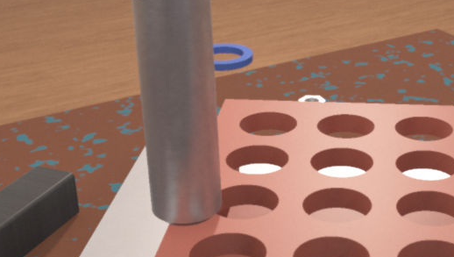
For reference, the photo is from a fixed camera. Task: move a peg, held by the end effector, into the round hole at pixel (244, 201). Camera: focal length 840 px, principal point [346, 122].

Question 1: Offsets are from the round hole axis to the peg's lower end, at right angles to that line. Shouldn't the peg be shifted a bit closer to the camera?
No
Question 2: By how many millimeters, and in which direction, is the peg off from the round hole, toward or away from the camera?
3.7 mm toward the camera
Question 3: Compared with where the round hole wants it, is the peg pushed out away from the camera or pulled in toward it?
Pulled in
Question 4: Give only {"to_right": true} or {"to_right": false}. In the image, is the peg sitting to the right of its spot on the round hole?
{"to_right": false}
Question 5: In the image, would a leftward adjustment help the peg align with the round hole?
No
